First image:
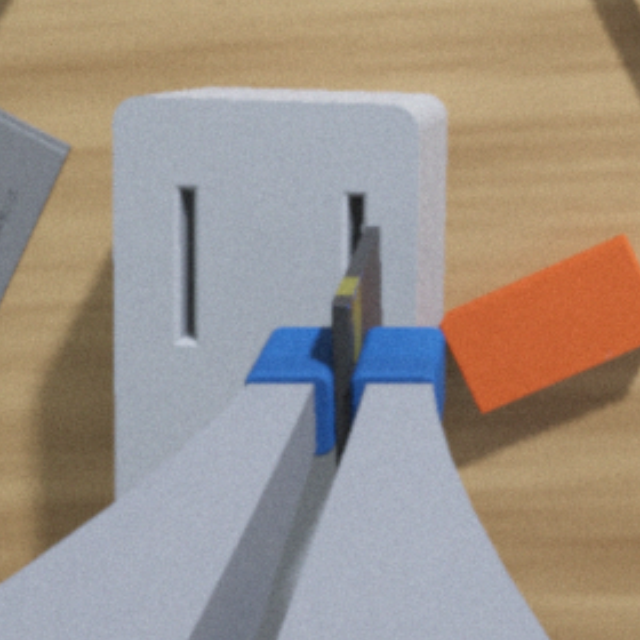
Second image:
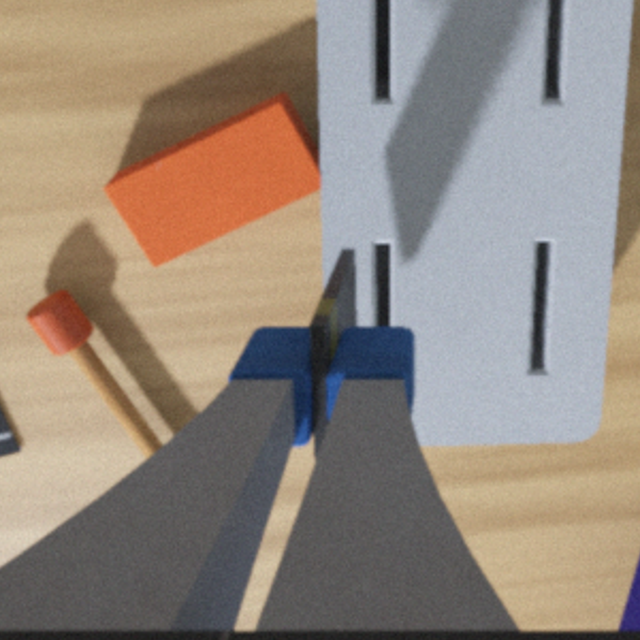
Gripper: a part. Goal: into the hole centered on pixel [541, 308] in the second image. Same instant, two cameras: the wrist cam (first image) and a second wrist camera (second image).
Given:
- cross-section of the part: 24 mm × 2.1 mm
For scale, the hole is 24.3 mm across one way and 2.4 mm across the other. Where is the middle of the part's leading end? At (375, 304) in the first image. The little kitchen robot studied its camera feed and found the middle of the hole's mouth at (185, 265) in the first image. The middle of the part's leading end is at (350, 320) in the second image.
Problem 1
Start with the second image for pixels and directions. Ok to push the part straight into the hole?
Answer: Not yet. Swing the part's back end 4° to the right and 7° further from the camera, pivoting on its leading end. Shift the part 31.4 mm to the right and 7.1 mm further from the camera. Then slide it straight in.
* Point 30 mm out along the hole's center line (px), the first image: (96, 315)
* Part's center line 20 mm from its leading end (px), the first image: (356, 359)
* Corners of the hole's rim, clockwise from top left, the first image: (178, 189), (192, 190), (193, 341), (178, 340)
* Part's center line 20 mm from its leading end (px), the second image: (333, 373)
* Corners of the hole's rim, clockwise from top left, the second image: (538, 243), (552, 243), (545, 371), (531, 371)
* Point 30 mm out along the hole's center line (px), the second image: (574, 405)
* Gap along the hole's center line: 8.2 mm
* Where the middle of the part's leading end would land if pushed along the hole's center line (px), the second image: (352, 297)
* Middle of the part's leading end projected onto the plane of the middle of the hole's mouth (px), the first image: (385, 291)
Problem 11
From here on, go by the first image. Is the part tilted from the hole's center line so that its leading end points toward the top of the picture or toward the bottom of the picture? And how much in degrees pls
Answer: 6° up
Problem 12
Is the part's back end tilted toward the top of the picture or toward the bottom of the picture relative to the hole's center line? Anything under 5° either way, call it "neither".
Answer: Down
